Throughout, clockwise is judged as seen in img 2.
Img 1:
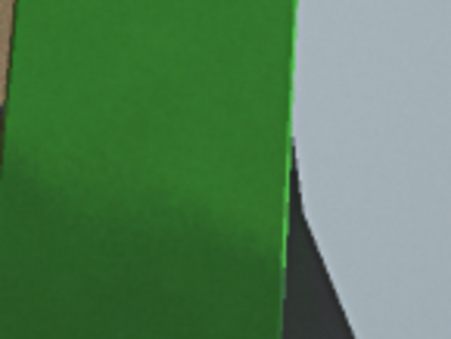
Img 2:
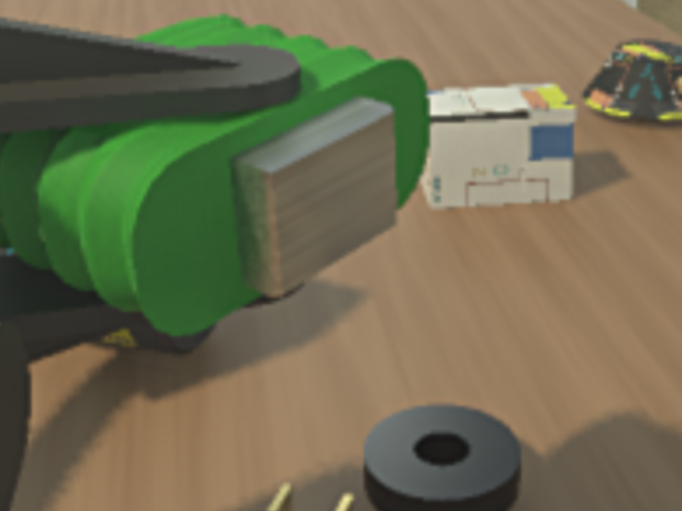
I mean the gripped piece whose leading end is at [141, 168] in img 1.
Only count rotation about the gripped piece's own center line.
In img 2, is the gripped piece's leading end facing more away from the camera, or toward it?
toward
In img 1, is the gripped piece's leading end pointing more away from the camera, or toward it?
away
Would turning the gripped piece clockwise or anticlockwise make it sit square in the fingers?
clockwise
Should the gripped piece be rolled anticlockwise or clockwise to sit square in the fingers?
clockwise
